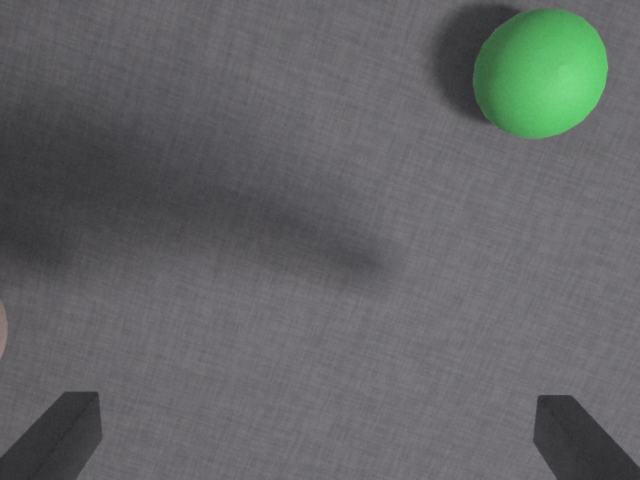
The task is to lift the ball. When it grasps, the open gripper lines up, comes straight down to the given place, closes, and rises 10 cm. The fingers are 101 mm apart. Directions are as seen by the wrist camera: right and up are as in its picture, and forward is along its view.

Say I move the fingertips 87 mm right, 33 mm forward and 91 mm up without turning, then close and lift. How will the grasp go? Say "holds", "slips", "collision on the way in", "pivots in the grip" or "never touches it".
holds

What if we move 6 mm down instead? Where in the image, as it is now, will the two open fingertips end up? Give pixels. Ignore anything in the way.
(100, 443) and (535, 446)

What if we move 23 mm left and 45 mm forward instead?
(83, 370) and (405, 373)
